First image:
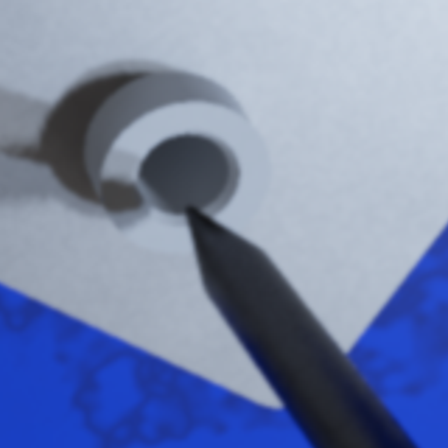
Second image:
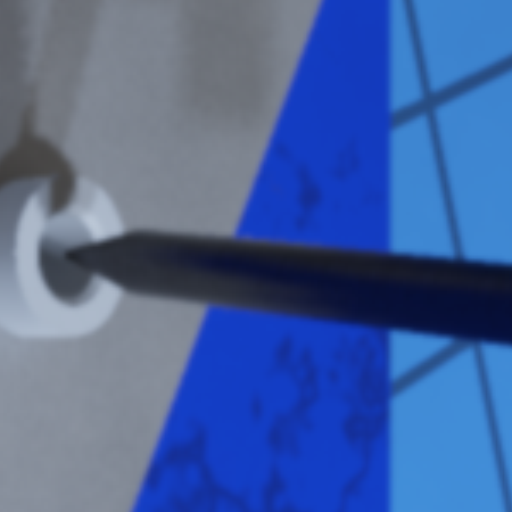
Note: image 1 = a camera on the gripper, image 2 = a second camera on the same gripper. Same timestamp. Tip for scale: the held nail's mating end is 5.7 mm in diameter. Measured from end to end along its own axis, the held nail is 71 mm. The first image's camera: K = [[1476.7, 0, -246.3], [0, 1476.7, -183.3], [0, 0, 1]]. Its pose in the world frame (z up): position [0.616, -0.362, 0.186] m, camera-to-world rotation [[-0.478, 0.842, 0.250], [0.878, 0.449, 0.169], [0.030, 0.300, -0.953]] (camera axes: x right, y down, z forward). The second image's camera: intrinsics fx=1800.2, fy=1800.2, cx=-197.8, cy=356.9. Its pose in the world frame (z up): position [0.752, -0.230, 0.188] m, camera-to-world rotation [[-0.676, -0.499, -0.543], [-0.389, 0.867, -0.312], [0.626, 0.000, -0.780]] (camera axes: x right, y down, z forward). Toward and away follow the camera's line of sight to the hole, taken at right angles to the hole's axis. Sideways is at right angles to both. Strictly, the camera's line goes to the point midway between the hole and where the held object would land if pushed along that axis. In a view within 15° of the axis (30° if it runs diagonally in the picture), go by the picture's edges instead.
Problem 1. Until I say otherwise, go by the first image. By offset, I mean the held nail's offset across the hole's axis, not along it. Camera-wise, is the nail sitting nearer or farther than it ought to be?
farther
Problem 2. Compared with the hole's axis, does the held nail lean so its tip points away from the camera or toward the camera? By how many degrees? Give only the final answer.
Toward, 6.0 deg
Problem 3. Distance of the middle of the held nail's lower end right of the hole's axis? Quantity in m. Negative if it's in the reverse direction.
-0.0010
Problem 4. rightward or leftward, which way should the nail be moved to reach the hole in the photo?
rightward
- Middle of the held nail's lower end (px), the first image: x=189, y=209
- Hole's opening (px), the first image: x=185, y=179
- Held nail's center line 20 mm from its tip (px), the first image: x=313, y=378
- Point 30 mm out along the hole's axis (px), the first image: x=332, y=432
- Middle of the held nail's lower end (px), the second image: x=68, y=253
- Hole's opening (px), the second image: x=72, y=255
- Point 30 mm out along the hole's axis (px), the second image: x=369, y=237
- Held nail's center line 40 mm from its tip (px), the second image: x=475, y=300
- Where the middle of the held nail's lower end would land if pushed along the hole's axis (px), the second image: x=56, y=254
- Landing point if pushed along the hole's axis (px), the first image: x=184, y=200
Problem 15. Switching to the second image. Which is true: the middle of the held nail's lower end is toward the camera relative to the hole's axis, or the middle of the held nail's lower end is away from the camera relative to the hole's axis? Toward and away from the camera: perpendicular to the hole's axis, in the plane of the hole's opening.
Toward
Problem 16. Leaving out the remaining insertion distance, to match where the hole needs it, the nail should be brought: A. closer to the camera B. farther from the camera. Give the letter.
B
